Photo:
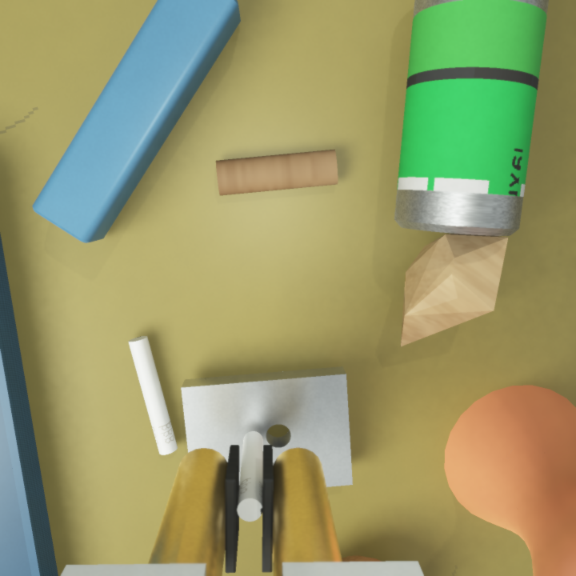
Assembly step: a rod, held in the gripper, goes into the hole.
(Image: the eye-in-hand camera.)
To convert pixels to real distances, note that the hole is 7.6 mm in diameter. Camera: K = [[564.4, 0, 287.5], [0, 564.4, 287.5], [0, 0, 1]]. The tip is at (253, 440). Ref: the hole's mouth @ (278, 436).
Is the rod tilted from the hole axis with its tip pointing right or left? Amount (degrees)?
0 degrees
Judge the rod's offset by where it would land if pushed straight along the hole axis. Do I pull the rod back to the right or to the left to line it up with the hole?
right
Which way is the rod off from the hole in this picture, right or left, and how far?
Left, 7.6 mm
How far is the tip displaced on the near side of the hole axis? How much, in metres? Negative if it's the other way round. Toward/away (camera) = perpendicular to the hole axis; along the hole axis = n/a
0.0003
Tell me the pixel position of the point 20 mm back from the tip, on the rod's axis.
(251, 473)
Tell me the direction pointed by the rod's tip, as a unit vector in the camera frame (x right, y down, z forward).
[-0.04, -0.16, 0.99]
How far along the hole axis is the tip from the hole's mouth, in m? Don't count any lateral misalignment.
0.0035 m
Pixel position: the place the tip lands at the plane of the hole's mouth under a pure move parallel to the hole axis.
(253, 435)
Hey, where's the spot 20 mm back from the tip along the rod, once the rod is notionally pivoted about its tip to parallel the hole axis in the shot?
(251, 473)
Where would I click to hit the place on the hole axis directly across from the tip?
(278, 441)
